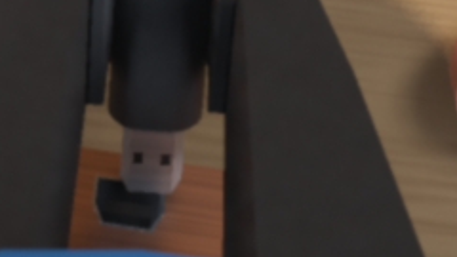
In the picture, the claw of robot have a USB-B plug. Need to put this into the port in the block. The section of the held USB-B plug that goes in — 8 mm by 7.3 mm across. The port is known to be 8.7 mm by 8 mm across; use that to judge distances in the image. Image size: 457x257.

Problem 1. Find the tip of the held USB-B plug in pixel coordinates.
(150, 173)

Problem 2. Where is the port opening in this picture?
(128, 203)

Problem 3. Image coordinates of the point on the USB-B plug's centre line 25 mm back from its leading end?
(161, 16)

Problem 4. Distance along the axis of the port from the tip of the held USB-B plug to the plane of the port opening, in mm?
2 mm

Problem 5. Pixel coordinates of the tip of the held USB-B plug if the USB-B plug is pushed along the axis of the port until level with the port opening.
(148, 184)

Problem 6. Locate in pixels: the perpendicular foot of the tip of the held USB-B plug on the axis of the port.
(130, 193)

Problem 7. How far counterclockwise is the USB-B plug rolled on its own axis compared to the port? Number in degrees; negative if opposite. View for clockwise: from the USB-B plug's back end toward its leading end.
0.0

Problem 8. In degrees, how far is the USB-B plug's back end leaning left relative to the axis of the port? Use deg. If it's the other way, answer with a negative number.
6.5

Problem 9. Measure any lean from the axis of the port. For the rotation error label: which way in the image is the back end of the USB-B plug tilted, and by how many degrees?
Left, 6.5°

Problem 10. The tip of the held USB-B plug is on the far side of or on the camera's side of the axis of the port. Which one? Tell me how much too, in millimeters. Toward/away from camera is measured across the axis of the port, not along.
far side, 4 mm
